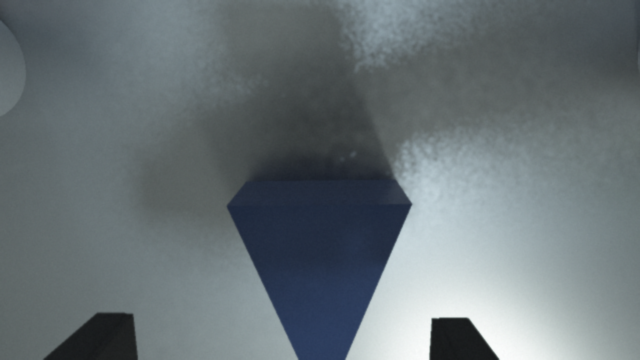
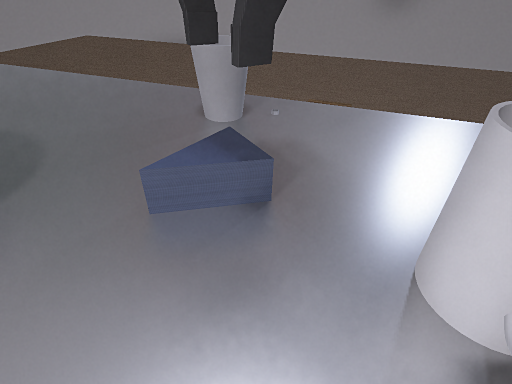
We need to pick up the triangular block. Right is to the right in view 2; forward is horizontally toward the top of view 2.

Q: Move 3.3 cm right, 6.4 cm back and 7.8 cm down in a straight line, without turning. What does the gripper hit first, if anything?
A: The triangular block
